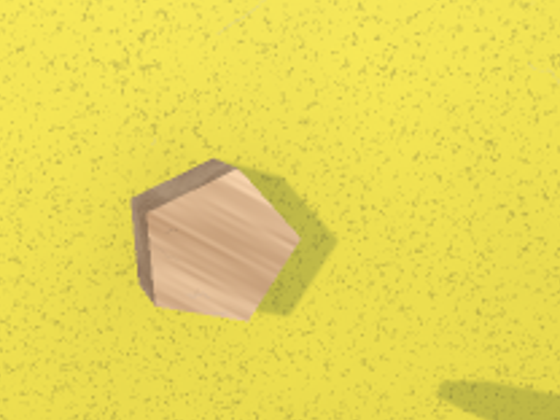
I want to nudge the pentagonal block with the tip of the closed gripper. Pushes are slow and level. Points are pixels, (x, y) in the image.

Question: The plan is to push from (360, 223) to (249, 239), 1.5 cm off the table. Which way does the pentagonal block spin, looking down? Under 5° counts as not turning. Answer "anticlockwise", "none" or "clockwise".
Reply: none
